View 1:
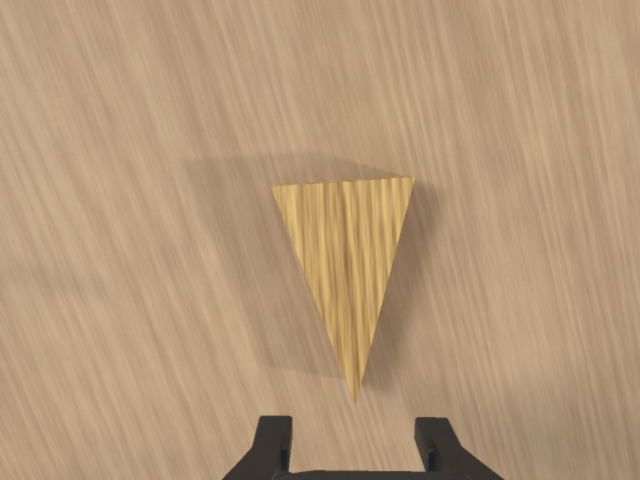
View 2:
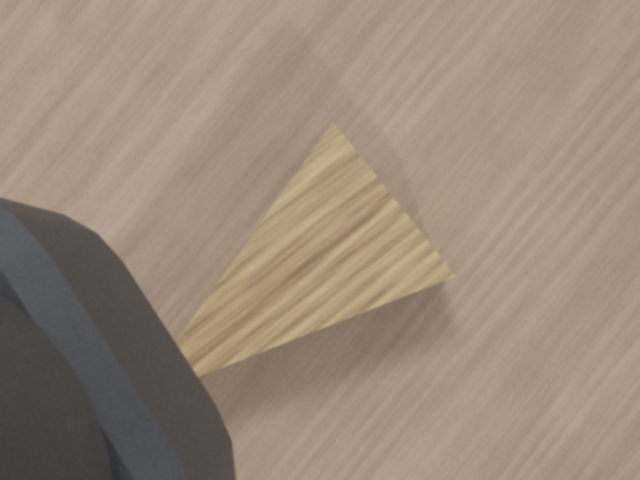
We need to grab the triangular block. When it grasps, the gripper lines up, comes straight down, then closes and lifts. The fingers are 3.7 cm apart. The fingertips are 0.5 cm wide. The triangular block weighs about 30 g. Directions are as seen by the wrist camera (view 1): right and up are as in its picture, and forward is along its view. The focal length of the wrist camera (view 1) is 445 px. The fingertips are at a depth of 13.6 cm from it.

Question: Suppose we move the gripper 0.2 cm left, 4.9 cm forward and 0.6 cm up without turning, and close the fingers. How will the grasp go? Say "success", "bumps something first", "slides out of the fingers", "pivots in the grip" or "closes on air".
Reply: success

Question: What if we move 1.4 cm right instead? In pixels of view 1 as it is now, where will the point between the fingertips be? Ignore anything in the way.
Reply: (400, 427)

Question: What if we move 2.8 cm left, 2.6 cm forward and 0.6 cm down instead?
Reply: (271, 413)

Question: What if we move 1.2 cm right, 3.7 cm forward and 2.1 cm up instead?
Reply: (377, 332)
